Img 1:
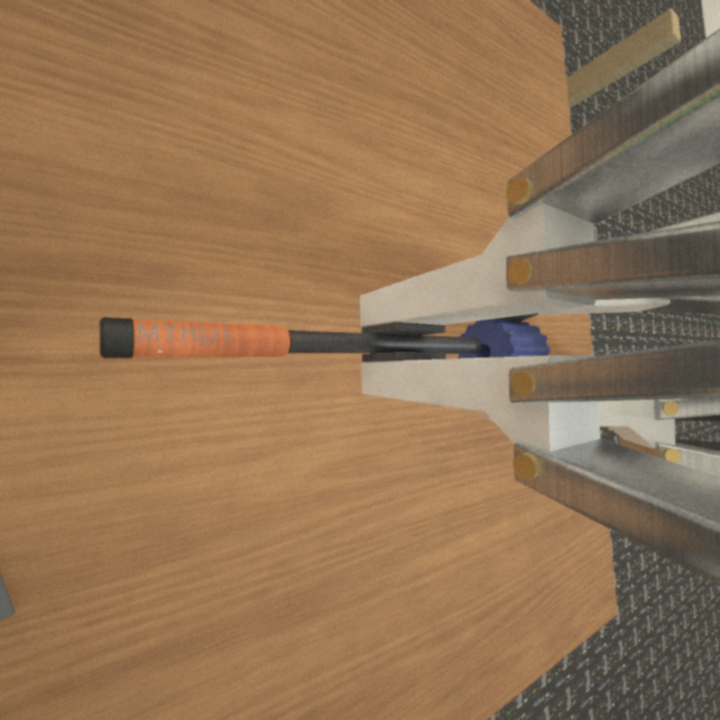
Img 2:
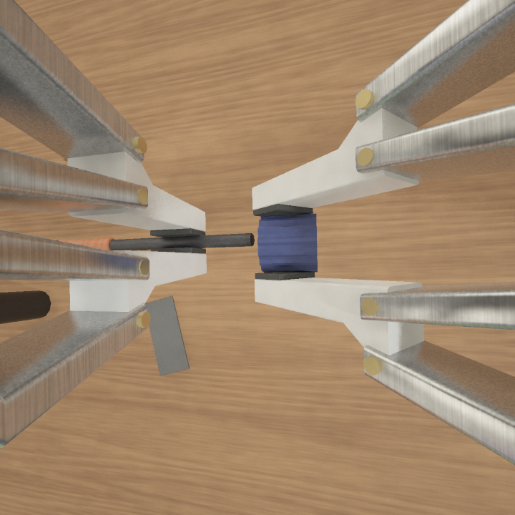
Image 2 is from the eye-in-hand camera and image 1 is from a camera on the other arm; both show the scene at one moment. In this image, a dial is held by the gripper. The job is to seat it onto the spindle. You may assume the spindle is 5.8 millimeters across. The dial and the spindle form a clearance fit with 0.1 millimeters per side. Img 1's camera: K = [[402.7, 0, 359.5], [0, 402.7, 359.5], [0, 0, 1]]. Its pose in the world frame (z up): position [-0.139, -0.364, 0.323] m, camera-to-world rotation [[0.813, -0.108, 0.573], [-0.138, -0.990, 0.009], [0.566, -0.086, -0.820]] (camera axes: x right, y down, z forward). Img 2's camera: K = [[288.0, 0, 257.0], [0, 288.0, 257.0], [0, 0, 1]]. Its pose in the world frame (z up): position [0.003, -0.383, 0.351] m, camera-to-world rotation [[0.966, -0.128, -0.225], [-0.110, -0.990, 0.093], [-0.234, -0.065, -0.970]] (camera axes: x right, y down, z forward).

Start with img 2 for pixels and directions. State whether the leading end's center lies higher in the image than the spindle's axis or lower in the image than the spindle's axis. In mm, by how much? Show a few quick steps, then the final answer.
Leading end at [263, 244], spindle at [253, 239]
Gap along the axis ≈ 4.3 mm
Pushed straight on, it lands at [253, 244]
Its miss has a component of 5.2 px toward the bottom of the picture
Scale that way ≈ 2.31 px/mm
Offset = 5.2 / 2.31 = 2.3 mm
Answer: 2.3 mm lower

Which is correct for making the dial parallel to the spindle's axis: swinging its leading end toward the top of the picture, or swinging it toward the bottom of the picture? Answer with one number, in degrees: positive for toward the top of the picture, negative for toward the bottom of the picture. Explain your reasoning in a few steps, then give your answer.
Leading end at [263, 244]
20 mm back along its center line: [310, 243]
If it were straight, that would be at [310, 242]
The difference has a component of 0.3 px toward the bottom of the picture
At about 2.41 px/mm, that's 0.3 / 2.41 = 0.1 mm
Its tail end leans asin(0.1 / 20) = 0° that way
Answer: 0
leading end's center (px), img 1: [483, 352]
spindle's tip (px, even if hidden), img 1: [475, 345]
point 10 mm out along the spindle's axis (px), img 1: [493, 346]
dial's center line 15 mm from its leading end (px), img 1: [508, 352]
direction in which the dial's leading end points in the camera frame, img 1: [-0.81, 0.00, -0.59]
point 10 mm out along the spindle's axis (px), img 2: [275, 238]
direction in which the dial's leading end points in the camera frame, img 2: [-0.98, 0.02, 0.20]
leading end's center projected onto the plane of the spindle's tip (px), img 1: [475, 352]
